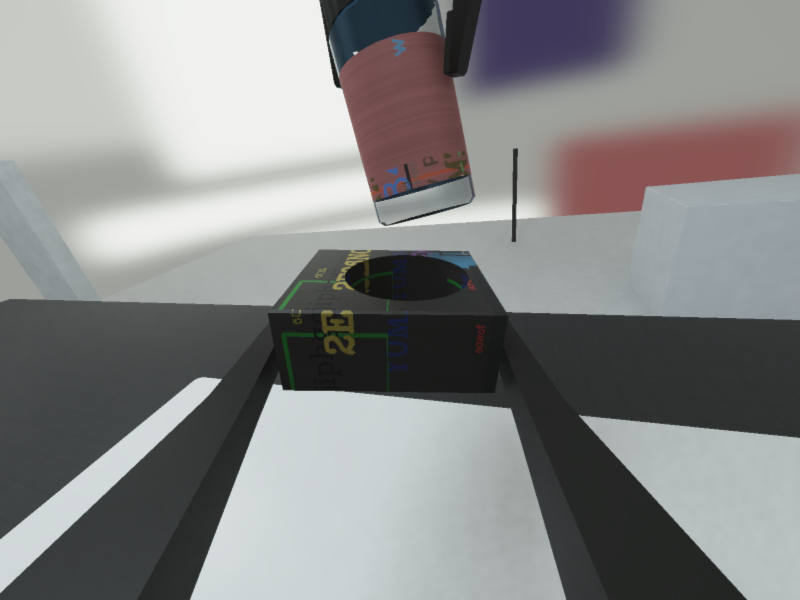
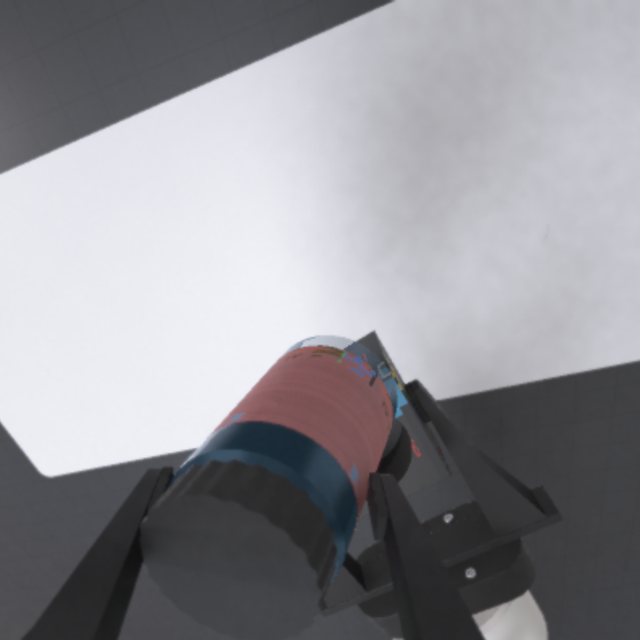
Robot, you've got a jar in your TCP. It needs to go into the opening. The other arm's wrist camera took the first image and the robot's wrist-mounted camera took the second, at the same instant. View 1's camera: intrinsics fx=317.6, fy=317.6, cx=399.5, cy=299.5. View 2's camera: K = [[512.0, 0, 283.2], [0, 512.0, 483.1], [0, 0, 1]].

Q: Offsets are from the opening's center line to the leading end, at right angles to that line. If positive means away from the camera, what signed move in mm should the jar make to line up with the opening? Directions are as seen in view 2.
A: +33.8 mm

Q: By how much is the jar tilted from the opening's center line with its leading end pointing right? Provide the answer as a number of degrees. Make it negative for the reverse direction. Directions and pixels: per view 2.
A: 18

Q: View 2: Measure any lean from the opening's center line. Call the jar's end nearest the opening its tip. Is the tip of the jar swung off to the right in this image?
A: Yes.
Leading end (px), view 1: [427, 214]
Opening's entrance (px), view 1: [406, 274]
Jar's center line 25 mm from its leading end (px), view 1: [412, 152]
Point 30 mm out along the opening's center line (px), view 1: [408, 184]
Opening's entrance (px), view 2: [354, 457]
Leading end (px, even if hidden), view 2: [332, 396]
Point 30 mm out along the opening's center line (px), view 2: [362, 505]
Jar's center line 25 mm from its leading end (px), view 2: [310, 434]
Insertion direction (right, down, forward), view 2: [0.02, -0.59, 0.81]
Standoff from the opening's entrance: 14.5 mm
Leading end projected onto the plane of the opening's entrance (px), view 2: [330, 377]
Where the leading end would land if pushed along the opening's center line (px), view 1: [425, 247]

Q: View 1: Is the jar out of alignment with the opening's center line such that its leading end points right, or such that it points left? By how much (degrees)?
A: Right, 16°

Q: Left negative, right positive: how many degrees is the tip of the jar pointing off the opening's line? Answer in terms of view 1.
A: 16°
